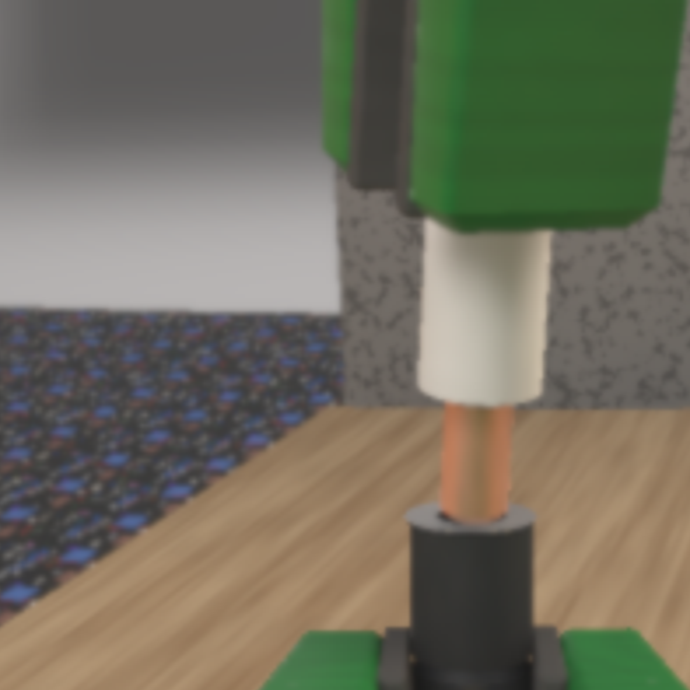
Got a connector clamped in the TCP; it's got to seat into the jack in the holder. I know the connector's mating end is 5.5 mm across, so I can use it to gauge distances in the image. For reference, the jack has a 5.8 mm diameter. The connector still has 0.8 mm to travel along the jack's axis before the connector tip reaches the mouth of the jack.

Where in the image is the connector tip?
[473, 515]
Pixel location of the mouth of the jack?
[471, 516]
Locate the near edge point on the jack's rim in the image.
[471, 524]
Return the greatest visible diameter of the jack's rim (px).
70
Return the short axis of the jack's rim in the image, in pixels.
17
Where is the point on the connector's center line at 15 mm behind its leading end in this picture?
[482, 339]
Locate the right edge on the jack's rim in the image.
[506, 516]
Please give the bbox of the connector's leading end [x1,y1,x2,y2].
[449, 507, 496, 524]
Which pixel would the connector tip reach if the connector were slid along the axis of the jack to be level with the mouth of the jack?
[473, 525]
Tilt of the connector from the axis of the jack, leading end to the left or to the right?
Left
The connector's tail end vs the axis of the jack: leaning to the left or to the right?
Right
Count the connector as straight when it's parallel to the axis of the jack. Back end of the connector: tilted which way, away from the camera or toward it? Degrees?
Toward the camera, 6°
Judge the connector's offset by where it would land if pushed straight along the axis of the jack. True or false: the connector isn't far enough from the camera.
True
